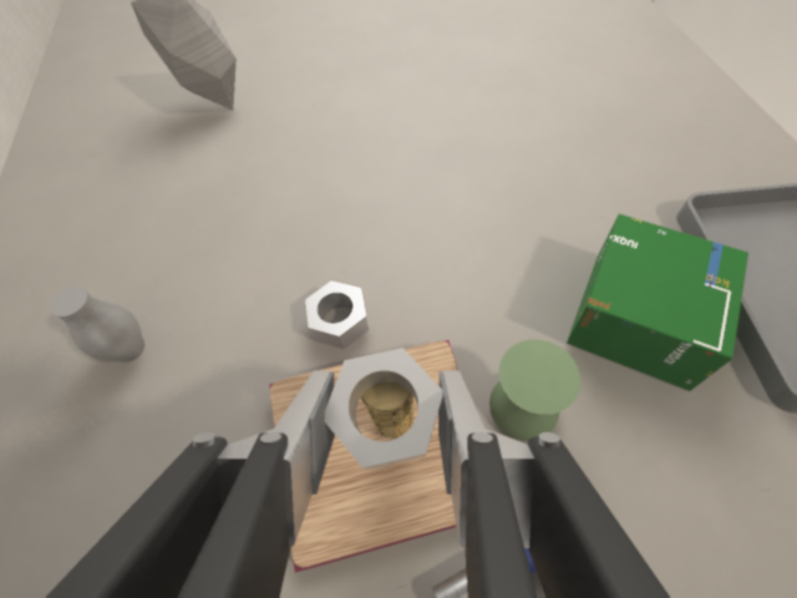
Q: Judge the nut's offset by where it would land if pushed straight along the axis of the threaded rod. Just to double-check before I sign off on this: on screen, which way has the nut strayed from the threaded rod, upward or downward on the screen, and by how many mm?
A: Downward, 10 mm
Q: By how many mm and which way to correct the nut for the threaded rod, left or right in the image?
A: 1 mm left
